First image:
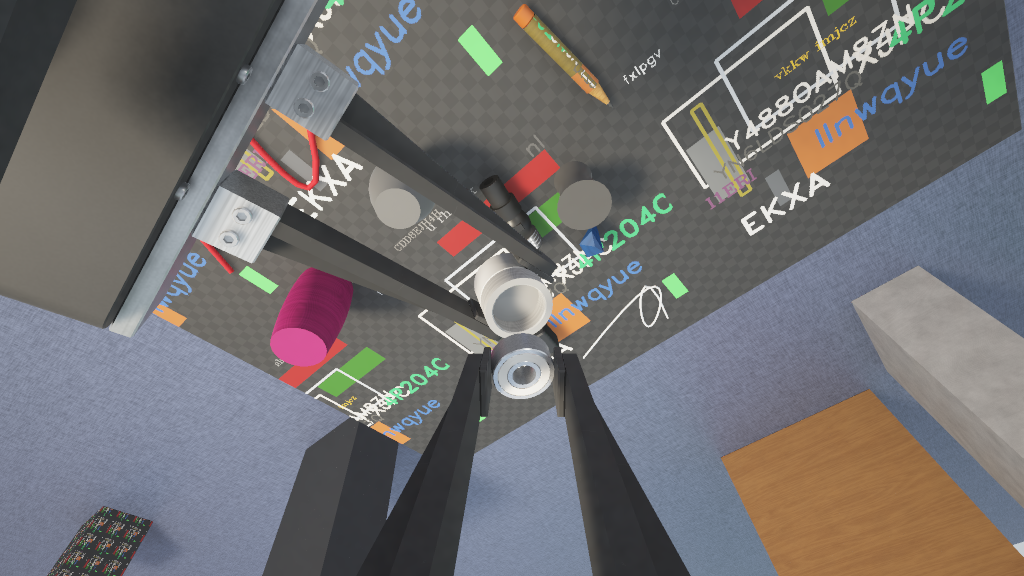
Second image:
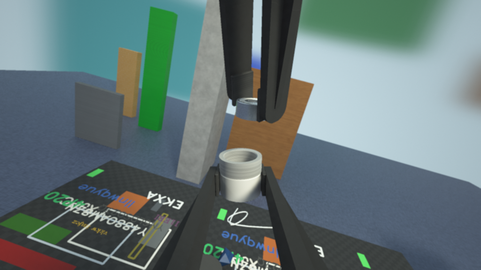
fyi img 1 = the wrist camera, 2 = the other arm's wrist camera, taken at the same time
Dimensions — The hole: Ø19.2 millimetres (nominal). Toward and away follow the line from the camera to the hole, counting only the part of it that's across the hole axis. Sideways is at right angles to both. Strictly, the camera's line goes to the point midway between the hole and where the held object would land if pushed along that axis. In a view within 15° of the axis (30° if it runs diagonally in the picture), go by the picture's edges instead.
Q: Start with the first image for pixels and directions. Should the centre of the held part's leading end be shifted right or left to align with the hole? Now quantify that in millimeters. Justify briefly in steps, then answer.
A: Leading end at (520, 358), hole at (519, 309)
Gap along the axis ≈ 23.9 mm
Pushed straight in, it lands at (502, 320)
Its miss has a component of 20.0 px left
Scale that way ≈ 2.8 px/mm
Offset = 20.0 / 2.8 = 7.1 mm
So: Right, 7.1 mm

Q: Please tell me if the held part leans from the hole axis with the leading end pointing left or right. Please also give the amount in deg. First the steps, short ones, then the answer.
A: Leading end at (520, 358)
10 mm back along its center line: (525, 379)
If it were straight, that would be at (529, 378)
The difference has a component of 3.9 px left
At about 3.44 px/mm, that's 3.9 / 3.44 = 1.1 mm
Its tail end leans asin(1.1 / 10) = 6° that way, so its leading end points right
So: Right, 6°
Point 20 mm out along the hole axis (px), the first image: (536, 339)
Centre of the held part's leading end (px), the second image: (252, 116)
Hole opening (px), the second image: (240, 155)
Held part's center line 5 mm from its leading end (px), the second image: (253, 107)
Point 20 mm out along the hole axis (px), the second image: (240, 121)
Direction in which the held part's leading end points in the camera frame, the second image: [-0.08, 0.93, 0.35]
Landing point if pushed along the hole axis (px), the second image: (251, 157)

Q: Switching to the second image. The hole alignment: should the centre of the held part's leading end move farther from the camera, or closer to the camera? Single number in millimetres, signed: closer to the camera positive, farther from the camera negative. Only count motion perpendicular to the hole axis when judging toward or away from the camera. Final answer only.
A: -2.7

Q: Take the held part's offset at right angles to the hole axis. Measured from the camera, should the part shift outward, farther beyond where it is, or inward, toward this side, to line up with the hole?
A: Outward
